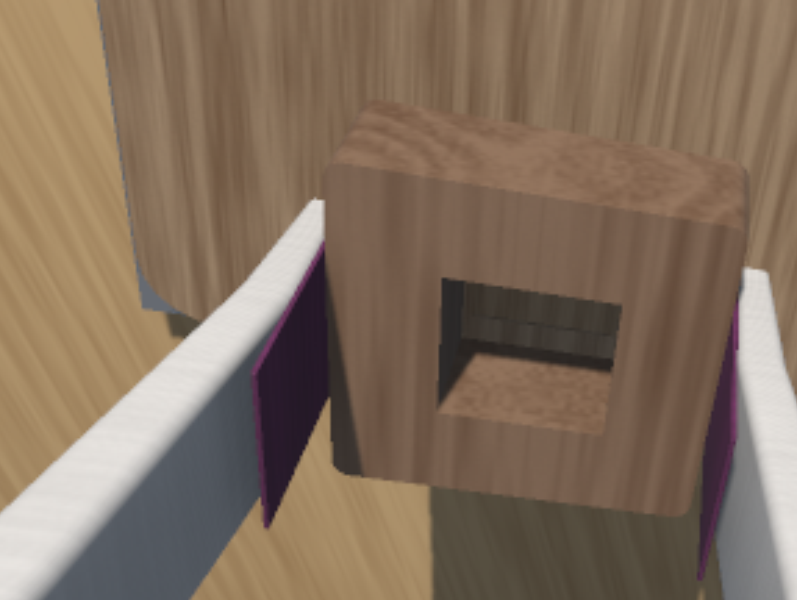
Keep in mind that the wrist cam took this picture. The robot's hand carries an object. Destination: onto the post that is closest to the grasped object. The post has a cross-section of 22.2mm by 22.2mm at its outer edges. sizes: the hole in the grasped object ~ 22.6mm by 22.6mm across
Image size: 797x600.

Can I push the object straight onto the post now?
Yes. It's lined up and straight, so push it straight on.
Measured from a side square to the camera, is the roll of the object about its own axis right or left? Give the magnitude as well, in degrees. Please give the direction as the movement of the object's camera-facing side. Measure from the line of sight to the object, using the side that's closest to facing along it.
6° left
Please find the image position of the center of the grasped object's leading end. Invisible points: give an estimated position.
(544, 287)
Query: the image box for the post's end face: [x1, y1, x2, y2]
[481, 211, 617, 332]
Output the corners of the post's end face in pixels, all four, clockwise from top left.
(487, 211), (617, 232), (603, 332), (481, 314)
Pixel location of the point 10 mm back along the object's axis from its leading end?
(534, 328)
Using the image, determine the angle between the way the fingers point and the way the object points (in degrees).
0
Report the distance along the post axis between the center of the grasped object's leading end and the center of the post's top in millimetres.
3.1 mm
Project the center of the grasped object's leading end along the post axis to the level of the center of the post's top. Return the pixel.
(547, 275)
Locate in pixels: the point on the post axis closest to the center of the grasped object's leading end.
(544, 286)
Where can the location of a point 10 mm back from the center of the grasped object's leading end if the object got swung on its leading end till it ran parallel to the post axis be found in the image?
(534, 328)
